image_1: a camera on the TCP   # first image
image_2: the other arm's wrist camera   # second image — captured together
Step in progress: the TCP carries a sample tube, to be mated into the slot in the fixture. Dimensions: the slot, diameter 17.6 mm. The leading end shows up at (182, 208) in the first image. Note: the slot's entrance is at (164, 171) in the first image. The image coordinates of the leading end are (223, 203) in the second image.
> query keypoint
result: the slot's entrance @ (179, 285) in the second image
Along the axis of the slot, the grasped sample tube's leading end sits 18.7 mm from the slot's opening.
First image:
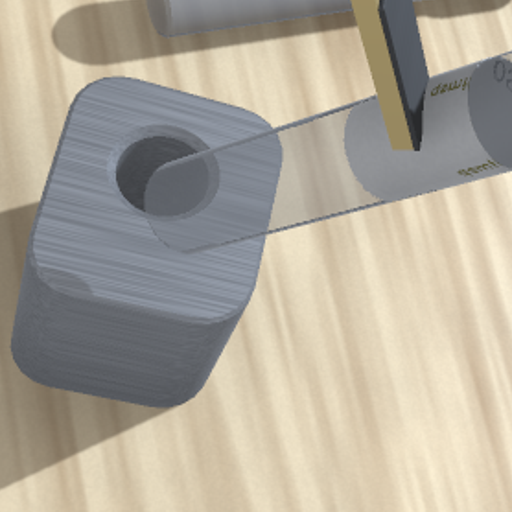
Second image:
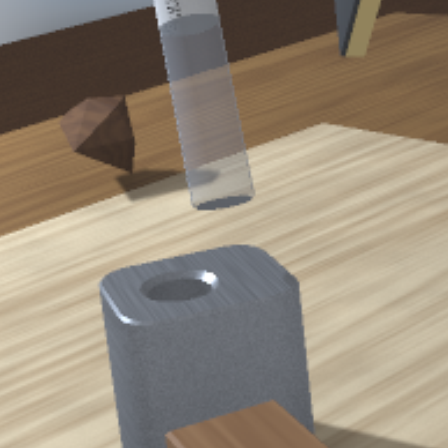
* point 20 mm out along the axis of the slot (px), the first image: (180, 123)
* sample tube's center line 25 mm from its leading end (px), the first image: (273, 181)
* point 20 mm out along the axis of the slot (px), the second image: (170, 214)
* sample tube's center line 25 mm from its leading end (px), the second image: (206, 114)
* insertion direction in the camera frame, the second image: [0.13, 0.97, 0.22]
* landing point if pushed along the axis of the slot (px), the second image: (231, 268)
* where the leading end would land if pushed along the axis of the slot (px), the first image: (166, 249)

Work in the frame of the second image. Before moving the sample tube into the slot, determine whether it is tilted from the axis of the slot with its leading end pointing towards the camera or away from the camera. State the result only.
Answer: towards

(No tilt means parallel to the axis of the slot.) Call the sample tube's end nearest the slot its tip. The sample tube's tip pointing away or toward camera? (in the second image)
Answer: toward

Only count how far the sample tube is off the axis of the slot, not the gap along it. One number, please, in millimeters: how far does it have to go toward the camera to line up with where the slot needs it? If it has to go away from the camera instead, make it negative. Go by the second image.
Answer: +8.1 mm

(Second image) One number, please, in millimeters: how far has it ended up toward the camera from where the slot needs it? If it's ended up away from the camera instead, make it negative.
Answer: -8.1 mm

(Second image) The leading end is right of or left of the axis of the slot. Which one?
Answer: right

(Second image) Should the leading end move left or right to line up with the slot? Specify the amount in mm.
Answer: 14.5 mm left
